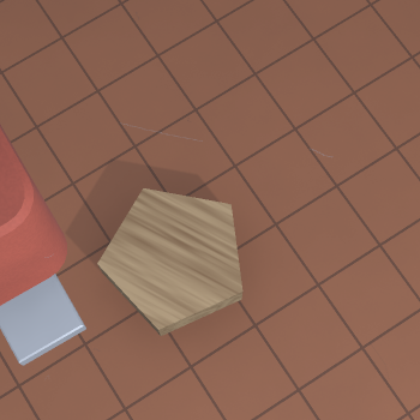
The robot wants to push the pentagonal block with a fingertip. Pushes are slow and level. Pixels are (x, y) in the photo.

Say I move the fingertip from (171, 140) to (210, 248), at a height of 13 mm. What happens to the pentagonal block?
It slides, and turns clockwise by about 35° (seen from above).
